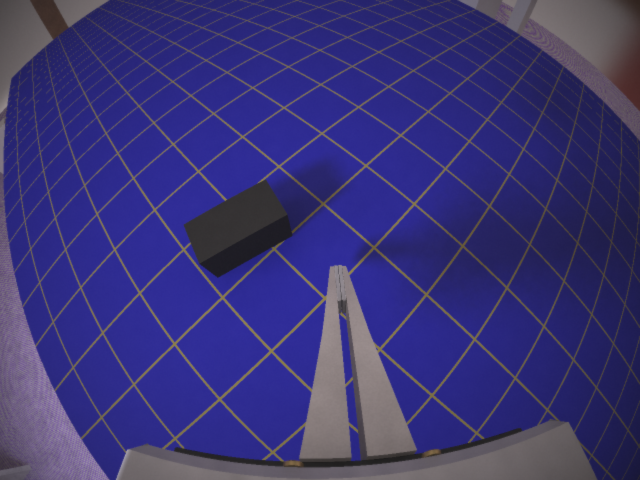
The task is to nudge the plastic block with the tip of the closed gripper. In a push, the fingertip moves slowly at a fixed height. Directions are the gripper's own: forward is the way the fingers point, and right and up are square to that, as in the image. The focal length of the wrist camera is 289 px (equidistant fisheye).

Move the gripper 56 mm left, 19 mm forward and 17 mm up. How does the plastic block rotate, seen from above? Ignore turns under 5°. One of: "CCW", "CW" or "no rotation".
CCW
